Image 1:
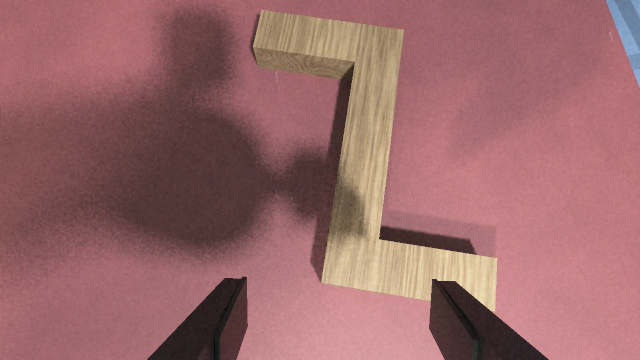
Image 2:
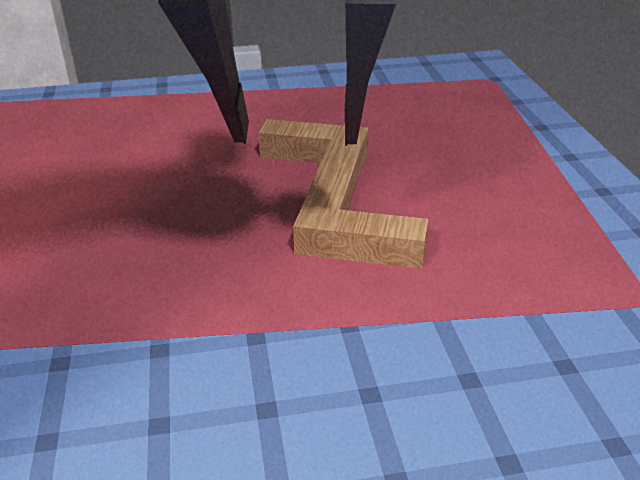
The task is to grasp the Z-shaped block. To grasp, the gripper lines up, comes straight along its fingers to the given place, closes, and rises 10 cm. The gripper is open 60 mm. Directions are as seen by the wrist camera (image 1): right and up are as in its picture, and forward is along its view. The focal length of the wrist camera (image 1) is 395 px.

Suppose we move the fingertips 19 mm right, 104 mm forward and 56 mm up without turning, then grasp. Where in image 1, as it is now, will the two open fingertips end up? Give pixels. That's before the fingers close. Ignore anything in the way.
(312, 153) and (413, 154)

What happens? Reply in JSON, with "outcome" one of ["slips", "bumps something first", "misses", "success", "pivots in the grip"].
{"outcome": "success"}

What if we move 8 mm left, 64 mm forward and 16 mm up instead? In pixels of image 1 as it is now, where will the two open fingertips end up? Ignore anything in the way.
(254, 229) and (377, 230)

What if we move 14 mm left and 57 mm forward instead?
(240, 264) and (367, 266)
